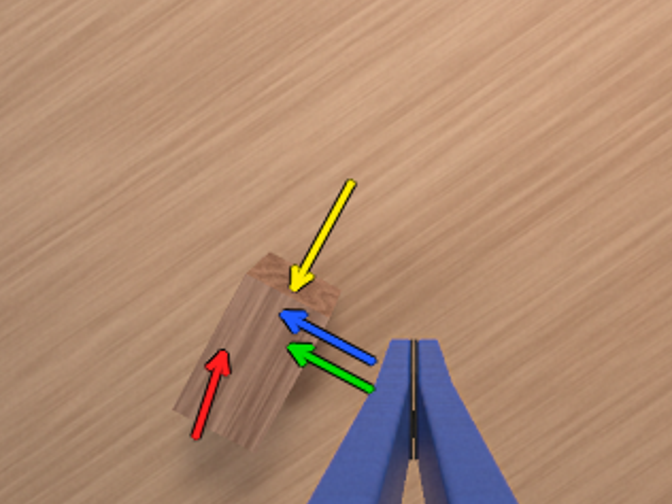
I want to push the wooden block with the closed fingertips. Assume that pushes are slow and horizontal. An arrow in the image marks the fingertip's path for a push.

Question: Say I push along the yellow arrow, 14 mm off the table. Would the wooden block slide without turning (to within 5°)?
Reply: Yes.
